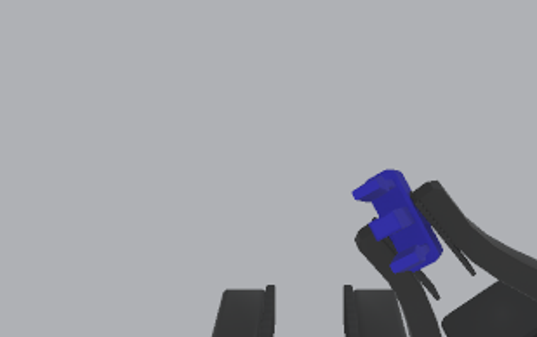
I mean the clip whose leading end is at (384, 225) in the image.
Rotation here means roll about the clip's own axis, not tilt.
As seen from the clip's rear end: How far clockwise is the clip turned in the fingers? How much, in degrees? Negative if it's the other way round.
-8

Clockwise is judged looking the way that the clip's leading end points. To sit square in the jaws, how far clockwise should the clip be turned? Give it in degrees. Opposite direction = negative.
+8

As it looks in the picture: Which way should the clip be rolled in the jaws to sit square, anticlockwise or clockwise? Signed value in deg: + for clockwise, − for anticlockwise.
-8
